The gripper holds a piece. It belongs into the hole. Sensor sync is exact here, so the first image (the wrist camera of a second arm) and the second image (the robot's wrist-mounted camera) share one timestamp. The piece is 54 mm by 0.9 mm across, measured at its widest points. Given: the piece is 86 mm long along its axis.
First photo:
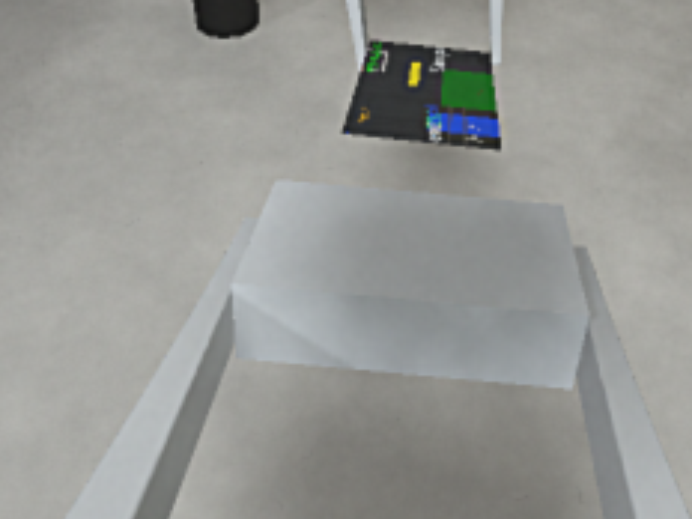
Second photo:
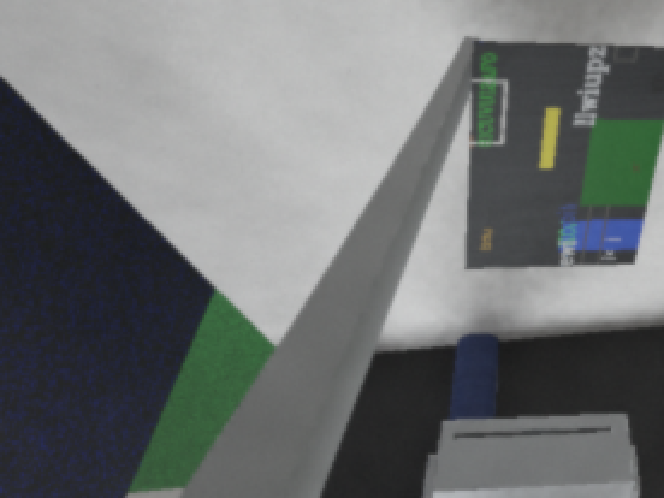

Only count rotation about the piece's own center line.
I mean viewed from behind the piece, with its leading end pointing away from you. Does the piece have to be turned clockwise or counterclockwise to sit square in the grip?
Clockwise
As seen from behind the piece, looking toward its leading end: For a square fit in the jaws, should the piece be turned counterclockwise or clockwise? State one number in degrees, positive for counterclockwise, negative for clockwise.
-10
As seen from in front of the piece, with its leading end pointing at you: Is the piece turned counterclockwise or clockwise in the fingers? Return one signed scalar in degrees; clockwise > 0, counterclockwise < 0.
10
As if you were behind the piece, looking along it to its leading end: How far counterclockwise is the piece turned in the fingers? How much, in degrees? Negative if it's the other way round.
10
